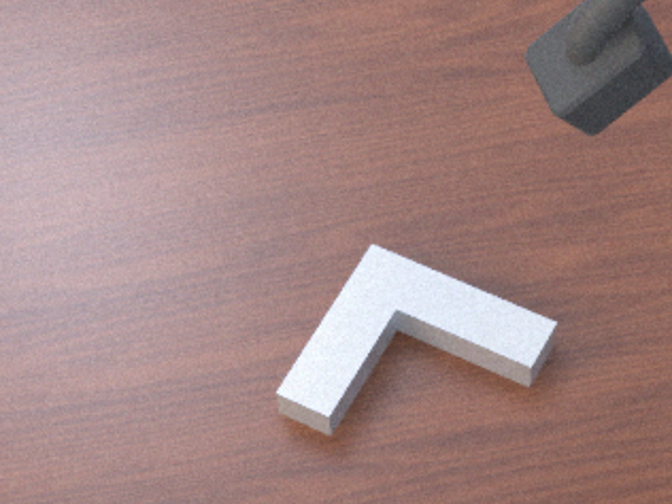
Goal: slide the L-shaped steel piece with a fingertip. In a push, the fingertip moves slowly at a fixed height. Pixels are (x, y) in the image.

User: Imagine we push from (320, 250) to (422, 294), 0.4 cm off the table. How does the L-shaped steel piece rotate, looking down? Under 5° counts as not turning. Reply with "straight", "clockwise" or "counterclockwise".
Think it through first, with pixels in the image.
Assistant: In the image, it goes mostly right.
The center of mass is at (405, 333). Projected to the push's height, it's at (405, 338).
The push's line passes above the center of mass.
Pushing right, above the center of mass, turns it clockwise.
Answer: clockwise
